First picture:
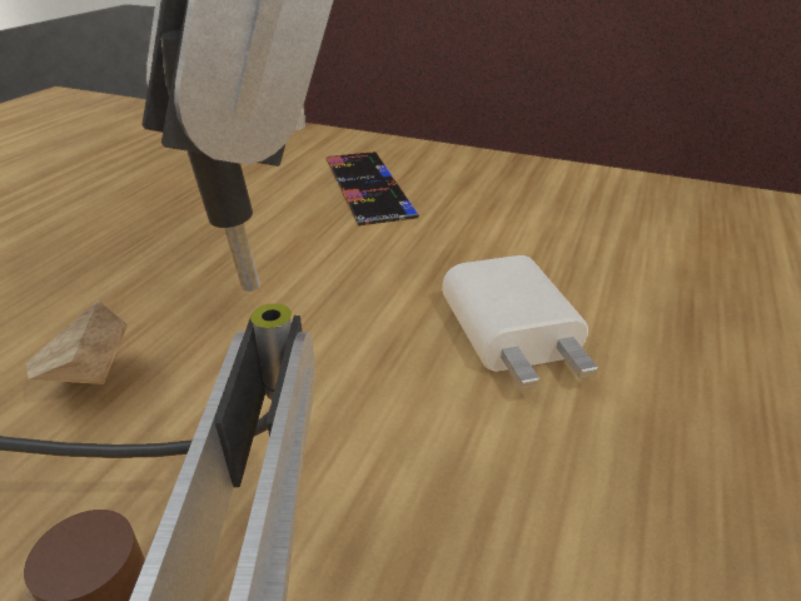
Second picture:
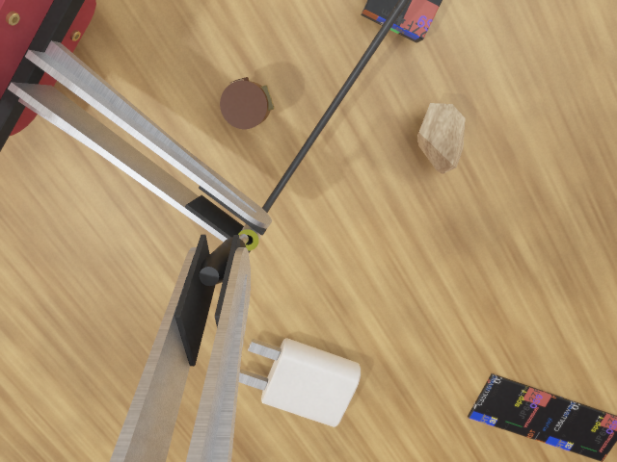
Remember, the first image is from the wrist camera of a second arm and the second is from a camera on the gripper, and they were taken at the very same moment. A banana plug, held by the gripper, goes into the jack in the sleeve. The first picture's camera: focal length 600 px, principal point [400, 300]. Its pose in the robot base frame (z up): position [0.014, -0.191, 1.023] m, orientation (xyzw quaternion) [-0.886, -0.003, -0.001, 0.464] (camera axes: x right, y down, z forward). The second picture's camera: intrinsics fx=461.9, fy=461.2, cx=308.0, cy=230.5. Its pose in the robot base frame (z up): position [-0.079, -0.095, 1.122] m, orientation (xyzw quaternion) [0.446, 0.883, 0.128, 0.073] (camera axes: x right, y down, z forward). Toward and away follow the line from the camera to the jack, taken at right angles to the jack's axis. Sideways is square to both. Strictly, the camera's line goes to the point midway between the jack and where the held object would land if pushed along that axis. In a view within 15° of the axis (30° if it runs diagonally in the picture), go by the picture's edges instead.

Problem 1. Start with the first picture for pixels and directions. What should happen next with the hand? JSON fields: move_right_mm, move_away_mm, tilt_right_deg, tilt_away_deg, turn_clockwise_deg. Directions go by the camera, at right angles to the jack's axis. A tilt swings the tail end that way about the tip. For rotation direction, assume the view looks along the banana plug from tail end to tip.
{"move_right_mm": 3.2, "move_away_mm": 1.3, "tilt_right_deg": 5, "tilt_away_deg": 3, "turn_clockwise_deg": 0}
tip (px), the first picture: [251, 287]
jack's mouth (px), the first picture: [271, 315]
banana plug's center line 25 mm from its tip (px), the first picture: [221, 183]
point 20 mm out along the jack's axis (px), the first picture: [259, 238]
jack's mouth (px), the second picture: [247, 240]
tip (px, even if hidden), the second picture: [243, 238]
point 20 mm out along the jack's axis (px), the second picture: [239, 256]
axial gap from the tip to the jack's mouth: 9 mm
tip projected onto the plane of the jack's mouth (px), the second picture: [247, 231]
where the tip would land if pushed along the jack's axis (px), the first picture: [257, 321]
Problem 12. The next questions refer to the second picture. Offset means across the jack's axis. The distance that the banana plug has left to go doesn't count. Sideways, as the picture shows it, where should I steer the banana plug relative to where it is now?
Further right
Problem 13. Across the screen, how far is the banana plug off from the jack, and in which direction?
2 mm to the left
